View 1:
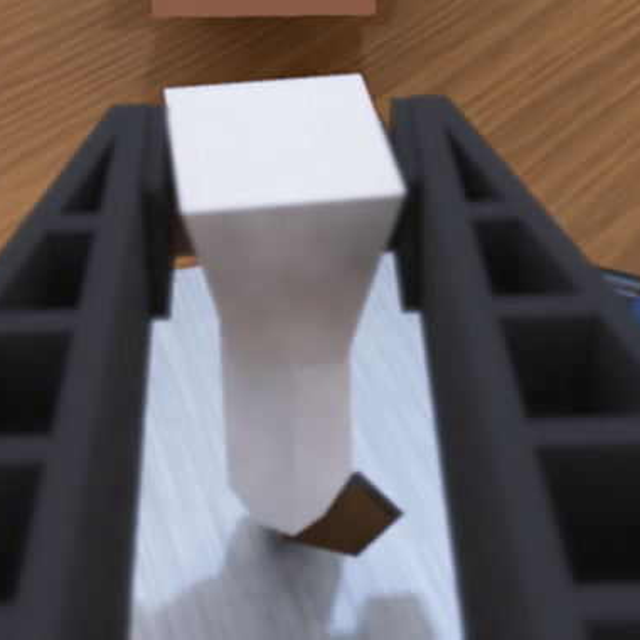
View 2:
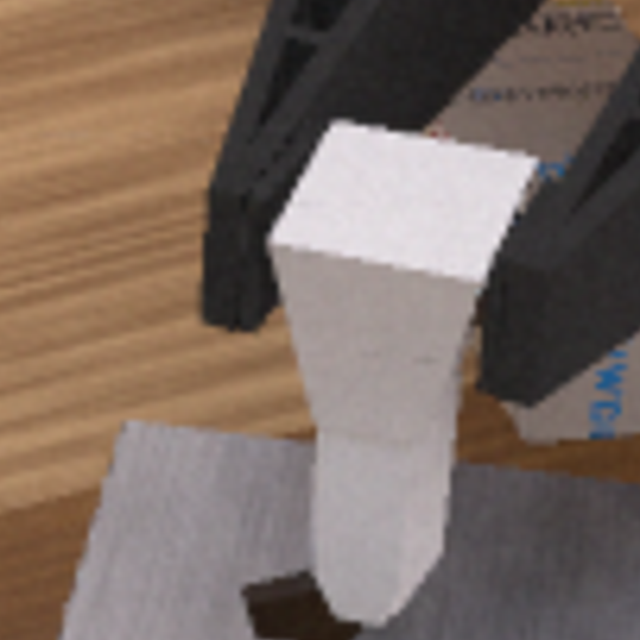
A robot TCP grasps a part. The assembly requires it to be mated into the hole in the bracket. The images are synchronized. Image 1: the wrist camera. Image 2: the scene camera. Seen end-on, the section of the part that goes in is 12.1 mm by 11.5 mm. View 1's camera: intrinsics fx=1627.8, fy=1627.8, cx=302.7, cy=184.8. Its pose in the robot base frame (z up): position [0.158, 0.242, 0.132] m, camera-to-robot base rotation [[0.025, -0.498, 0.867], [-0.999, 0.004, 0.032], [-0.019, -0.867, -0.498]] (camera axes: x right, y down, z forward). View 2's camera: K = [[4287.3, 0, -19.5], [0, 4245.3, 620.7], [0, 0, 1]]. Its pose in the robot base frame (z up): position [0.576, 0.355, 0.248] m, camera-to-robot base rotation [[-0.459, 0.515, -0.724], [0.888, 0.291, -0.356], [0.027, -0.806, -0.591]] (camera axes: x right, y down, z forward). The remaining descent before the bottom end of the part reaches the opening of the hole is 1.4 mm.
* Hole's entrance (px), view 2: [308, 609]
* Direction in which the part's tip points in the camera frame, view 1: [0.02, 0.86, 0.50]

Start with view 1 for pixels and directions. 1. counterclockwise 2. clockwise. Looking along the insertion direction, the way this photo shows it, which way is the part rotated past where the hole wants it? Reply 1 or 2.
2

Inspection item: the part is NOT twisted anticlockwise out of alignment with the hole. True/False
True
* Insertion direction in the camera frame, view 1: [0.02, 0.87, 0.50]
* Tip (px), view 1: [288, 511]

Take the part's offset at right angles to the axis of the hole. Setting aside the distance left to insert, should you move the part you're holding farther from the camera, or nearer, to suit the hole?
Farther

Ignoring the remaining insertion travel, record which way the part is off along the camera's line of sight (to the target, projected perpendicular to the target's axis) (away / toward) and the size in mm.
Toward, 1.3 mm
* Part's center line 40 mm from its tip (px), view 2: [403, 221]
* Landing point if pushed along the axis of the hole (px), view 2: [363, 616]
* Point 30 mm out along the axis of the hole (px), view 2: [333, 329]
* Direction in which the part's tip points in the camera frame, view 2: [-0.03, 0.81, 0.59]
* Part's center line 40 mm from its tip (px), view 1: [278, 160]

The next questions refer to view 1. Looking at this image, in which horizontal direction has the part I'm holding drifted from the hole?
To the left.

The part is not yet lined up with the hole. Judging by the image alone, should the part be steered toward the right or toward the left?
Toward the right
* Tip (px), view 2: [364, 604]
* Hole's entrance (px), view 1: [337, 512]
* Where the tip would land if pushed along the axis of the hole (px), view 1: [288, 522]
